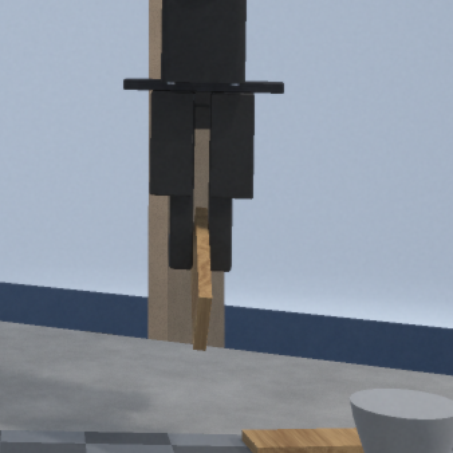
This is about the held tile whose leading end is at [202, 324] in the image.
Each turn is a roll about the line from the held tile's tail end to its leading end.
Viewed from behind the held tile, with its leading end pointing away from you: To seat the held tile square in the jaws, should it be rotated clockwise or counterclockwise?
Clockwise
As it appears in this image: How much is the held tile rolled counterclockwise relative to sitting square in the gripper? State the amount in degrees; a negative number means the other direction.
-5
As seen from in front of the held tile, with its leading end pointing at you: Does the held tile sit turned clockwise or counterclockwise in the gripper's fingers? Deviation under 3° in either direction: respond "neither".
Clockwise
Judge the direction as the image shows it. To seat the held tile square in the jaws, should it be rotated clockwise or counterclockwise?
Counterclockwise
